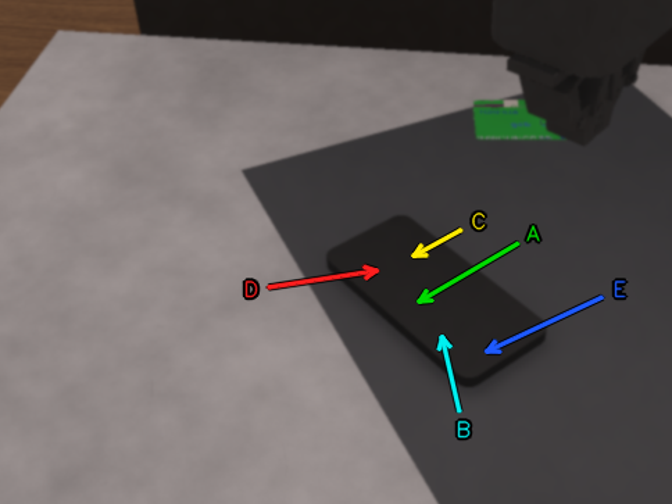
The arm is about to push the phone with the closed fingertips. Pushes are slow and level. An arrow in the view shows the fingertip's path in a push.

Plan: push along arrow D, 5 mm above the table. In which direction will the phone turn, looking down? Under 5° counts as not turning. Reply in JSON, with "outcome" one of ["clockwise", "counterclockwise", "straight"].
{"outcome": "clockwise"}
